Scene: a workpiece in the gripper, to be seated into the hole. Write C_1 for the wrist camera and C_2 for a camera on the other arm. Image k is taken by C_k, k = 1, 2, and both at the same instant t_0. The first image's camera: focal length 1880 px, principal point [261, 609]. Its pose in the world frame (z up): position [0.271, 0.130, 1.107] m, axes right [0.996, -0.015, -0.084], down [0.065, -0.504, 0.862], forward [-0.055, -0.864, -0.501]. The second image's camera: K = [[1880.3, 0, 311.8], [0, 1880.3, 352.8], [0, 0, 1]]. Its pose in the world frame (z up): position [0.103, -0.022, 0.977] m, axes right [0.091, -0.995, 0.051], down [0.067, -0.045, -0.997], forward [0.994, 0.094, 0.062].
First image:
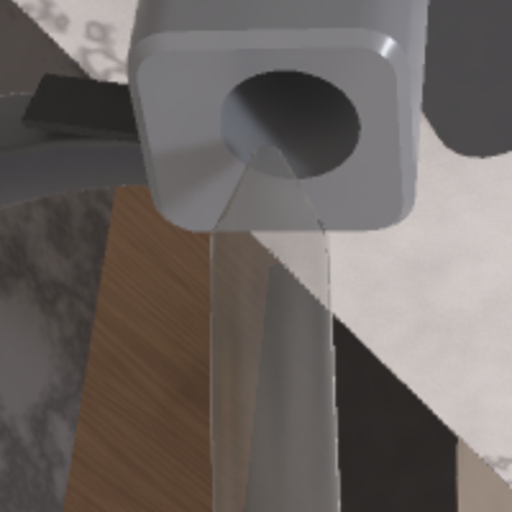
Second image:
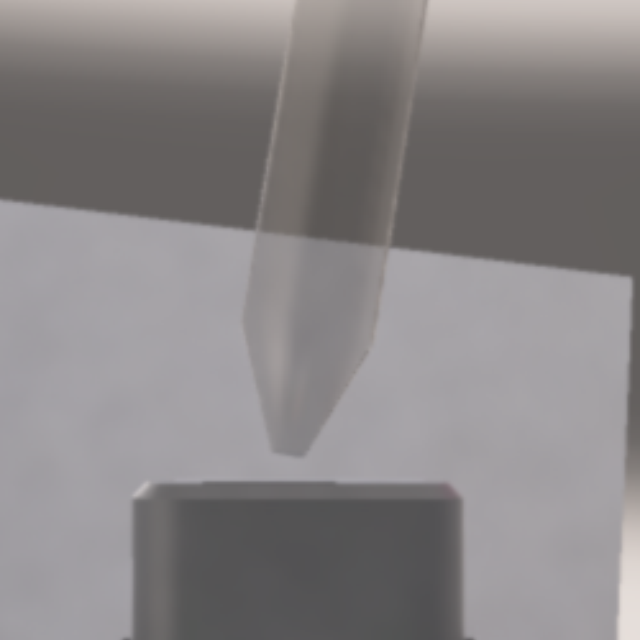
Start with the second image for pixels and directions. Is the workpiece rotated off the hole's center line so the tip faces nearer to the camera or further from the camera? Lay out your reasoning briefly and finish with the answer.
If it were straight, the workpiece would be seen about 90° from end-on
It's seen about 96° from end-on
Its rear end leans 96 - 90 = 6° further from the camera, so its tip points nearer to the camera
Answer: Nearer
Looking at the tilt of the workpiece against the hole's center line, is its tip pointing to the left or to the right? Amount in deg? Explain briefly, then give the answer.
Tip at [287, 453]
30 mm back along its center line: [343, 108]
If it were straight, that would be at [287, 95]
The difference has a component of 56.7 px to the right
At about 11.82 px/mm, that's 56.7 / 11.82 = 4.8 mm
Its rear end leans asin(4.8 / 30) = 9° that way, so its tip points to the left
Answer: Left, 9°
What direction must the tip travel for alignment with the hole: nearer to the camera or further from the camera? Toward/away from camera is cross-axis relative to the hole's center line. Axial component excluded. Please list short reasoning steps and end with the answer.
The second image: tip at [287, 453], hole at [270, 481]
The first image: tip at [267, 154], hole at [289, 126]
Let g be the gap along the axis, d the offset away from the second image's camera, and s the offset to the right in the second image
s ≈ 1.4 mm
In the second image it looks 2.3 mm out along the axis: 1.0 g + 0.01 d = 2.3
In the first image it looks -1.8 mm across the axis (right is positive): 0.98 d + 0.2 s = -1.8
Solving: g = 2.3 mm, d = -2.1 mm
Answer: Further
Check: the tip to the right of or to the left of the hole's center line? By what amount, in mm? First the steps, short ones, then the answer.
Tip at [287, 453], hole at [270, 481]
Gap along the axis ≈ 2.3 mm
Pushed straight in, it lands at [287, 481]
Its miss has a component of 16.8 px to the right
Scale that way ≈ 11.99 px/mm
Offset = 16.8 / 11.99 = 1.4 mm
Answer: Right, 1.4 mm
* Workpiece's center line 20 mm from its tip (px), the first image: [271, 329]
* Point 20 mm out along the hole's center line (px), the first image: [270, 279]
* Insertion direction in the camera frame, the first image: [0.09, -0.83, 0.54]
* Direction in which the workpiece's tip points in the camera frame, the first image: [-0.02, -0.91, 0.42]
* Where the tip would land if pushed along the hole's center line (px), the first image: [269, 137]
